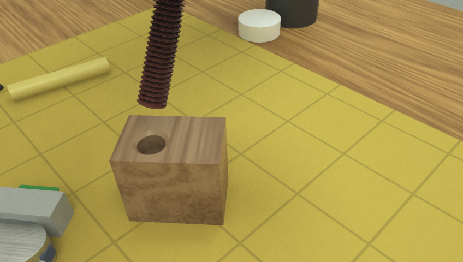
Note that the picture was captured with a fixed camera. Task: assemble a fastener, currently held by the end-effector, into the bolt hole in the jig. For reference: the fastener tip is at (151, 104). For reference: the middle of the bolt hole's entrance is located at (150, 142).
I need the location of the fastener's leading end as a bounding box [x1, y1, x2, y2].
[138, 99, 165, 109]
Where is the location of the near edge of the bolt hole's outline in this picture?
(152, 151)
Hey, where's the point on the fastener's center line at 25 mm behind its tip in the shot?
(159, 58)
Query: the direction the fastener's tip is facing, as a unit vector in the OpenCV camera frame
[-0.24, 0.91, 0.33]
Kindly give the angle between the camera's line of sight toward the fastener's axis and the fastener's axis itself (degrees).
72.0
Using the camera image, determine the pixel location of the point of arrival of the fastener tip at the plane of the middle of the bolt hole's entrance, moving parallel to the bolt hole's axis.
(159, 140)
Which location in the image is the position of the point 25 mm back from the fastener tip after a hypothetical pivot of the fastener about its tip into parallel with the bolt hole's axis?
(143, 63)
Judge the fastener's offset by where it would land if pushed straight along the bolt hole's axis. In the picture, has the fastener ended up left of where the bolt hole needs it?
No
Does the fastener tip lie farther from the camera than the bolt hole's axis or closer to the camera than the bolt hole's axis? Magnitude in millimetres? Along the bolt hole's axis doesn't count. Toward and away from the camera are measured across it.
0.3 mm farther
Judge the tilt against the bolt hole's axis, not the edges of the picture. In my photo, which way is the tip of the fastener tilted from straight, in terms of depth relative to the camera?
Toward the camera
